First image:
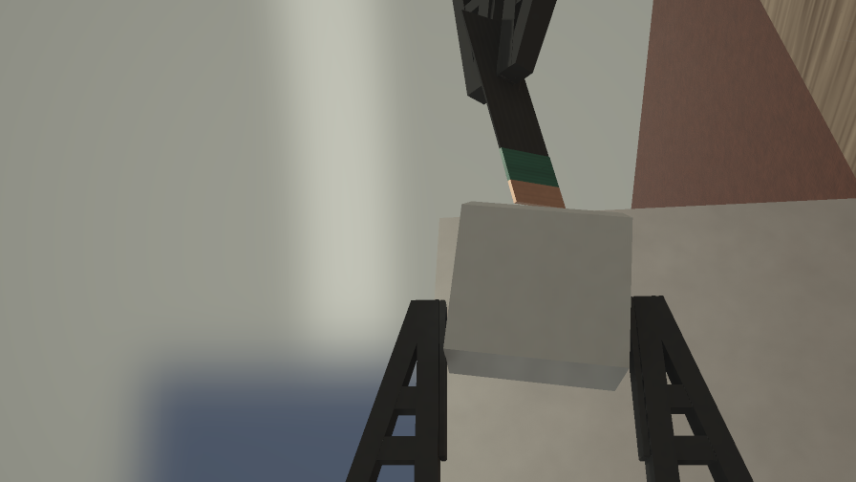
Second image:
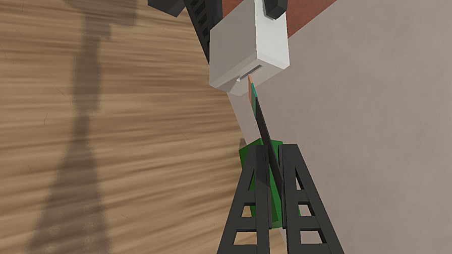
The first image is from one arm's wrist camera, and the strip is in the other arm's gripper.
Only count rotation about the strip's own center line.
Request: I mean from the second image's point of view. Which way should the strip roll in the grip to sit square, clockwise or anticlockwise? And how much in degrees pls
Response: 0 deg
